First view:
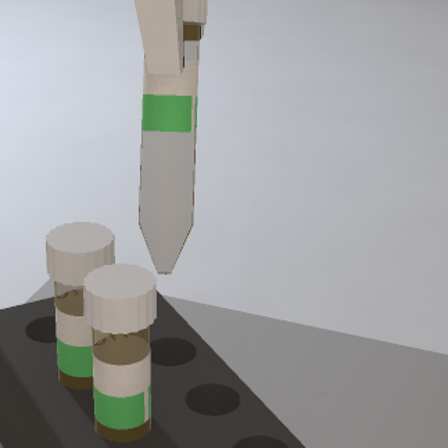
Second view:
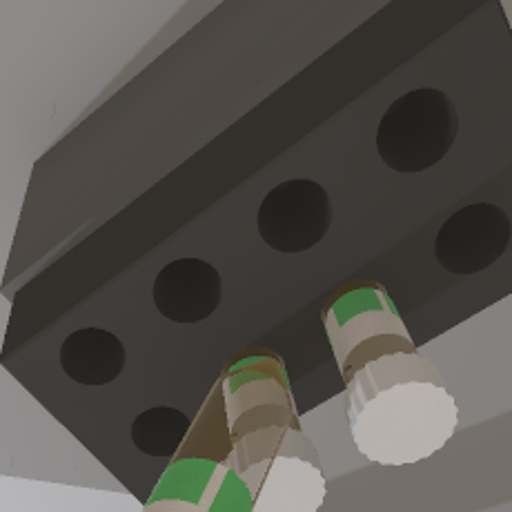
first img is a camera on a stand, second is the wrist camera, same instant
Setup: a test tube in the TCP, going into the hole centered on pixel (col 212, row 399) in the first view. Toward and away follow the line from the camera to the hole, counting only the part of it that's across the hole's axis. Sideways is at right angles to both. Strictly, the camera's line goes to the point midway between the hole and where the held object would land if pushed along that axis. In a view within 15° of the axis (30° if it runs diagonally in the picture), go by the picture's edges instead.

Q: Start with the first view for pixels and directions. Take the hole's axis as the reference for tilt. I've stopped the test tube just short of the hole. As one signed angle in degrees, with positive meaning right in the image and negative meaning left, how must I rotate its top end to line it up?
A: -2°
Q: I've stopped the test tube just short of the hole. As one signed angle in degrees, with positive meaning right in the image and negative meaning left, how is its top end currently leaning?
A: 2°
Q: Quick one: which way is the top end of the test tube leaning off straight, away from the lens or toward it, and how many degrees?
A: Away from the lens, 22°
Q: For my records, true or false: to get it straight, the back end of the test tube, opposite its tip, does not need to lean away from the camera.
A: True
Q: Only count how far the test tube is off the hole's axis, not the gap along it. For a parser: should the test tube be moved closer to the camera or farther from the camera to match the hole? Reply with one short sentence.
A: It should be moved closer to the camera.
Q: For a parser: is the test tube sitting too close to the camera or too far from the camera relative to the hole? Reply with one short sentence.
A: It is too far from the camera.
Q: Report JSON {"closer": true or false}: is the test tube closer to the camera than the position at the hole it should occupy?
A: {"closer": false}
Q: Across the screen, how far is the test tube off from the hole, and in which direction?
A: 16.0 mm to the left
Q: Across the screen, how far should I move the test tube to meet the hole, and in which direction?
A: 16.0 mm to the right
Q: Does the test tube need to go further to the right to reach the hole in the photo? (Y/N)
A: Y
